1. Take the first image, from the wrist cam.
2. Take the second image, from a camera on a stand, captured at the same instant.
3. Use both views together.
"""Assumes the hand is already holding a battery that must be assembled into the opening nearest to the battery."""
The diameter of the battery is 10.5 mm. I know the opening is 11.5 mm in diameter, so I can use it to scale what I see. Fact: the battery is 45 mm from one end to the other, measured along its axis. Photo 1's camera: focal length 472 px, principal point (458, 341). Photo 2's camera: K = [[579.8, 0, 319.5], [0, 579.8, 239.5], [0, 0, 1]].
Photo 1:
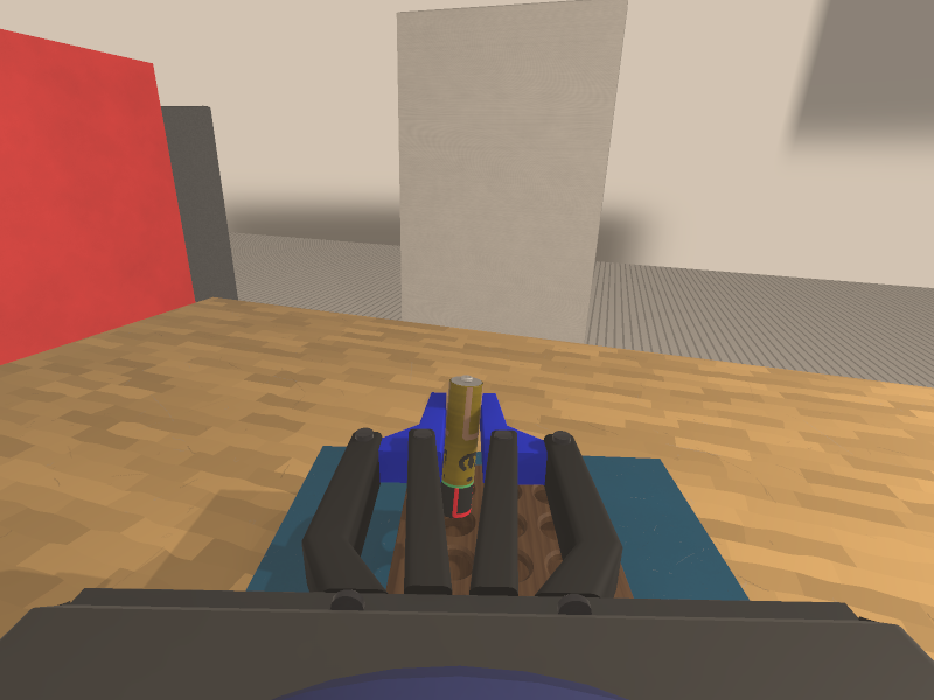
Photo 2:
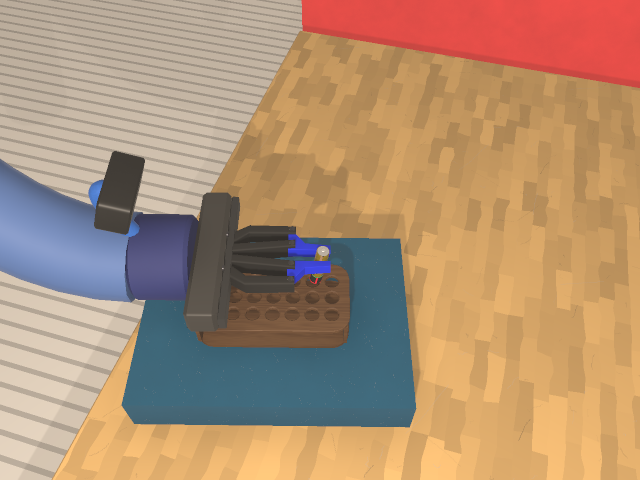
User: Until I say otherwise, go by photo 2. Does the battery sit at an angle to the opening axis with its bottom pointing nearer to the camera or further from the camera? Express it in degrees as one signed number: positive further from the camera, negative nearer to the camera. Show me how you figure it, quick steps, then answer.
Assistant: Bottom at (315, 278)
30 mm back along its center line: (320, 260)
If it were straight, that would be at (315, 258)
The difference has a component of 1.8 px nearer to the camera
At about 0.99 px/mm, that's 1.8 / 0.99 = 1.8 mm
Its tail end leans asin(1.8 / 30) = 3° that way, so its bottom points further from the camera
Answer: 3

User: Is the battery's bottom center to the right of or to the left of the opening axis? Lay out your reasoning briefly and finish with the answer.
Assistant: Bottom at (315, 278), opening at (312, 280)
Gap along the axis ≈ 2.5 mm
Pushed straight in, it lands at (315, 280)
Its miss has a component of 2.8 px to the right
Scale that way ≈ 1.16 px/mm
Offset = 2.8 / 1.16 = 2.4 mm
Answer: Right
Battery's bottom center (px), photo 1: (454, 510)
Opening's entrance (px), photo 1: (455, 521)
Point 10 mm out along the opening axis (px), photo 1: (456, 495)
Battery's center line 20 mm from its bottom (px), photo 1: (459, 453)
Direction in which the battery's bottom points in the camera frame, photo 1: [-0.09, 0.97, 0.21]
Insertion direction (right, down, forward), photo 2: [0.00, 0.61, 0.79]
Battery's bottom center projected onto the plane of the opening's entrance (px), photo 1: (454, 516)
